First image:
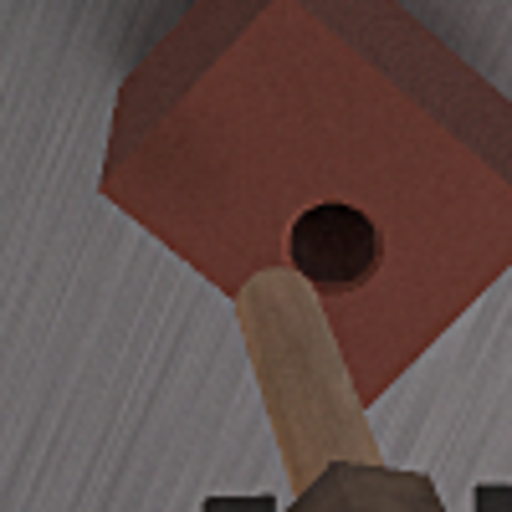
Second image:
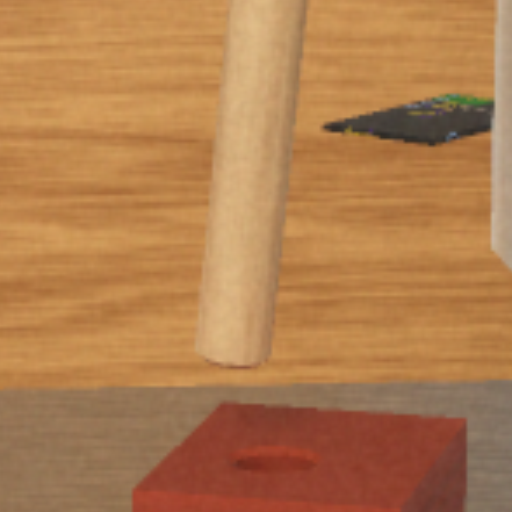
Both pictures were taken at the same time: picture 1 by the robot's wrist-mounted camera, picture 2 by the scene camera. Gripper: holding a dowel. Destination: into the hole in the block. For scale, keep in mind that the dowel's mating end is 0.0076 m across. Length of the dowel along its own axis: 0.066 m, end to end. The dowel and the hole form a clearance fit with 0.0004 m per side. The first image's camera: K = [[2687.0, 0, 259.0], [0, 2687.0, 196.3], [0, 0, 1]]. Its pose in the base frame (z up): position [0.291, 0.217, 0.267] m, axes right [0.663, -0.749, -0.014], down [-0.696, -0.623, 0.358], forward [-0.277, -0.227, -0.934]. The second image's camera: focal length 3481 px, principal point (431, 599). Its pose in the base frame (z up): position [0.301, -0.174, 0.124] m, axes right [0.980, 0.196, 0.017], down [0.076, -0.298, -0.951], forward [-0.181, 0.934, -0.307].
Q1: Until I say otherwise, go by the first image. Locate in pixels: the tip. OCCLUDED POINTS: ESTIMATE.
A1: (275, 303)

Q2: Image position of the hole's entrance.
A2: (333, 246)

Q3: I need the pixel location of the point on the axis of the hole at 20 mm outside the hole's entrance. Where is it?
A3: (335, 331)

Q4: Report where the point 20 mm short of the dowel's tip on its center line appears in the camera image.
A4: (305, 387)

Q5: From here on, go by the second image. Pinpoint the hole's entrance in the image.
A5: (274, 459)

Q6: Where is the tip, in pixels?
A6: (232, 358)

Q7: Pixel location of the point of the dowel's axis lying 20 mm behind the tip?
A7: (251, 165)

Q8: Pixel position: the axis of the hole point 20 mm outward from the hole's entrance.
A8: (274, 262)

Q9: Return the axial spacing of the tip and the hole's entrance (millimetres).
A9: 9.4 mm

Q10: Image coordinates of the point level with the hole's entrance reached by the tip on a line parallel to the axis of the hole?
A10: (232, 448)

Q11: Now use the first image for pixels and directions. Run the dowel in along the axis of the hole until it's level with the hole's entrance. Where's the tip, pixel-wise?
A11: (276, 264)

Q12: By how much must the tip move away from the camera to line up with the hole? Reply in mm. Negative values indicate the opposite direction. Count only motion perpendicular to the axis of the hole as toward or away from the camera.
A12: -1.9

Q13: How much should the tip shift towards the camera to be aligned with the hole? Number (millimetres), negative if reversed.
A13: +1.9

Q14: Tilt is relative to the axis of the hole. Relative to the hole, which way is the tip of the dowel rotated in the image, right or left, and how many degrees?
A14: Left, 8 degrees

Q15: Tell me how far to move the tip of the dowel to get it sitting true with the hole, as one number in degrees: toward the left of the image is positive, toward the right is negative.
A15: -8°

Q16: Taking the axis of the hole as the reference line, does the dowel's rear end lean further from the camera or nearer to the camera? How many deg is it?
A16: nearer, 2 degrees

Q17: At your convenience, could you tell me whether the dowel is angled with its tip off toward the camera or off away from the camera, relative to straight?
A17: Away
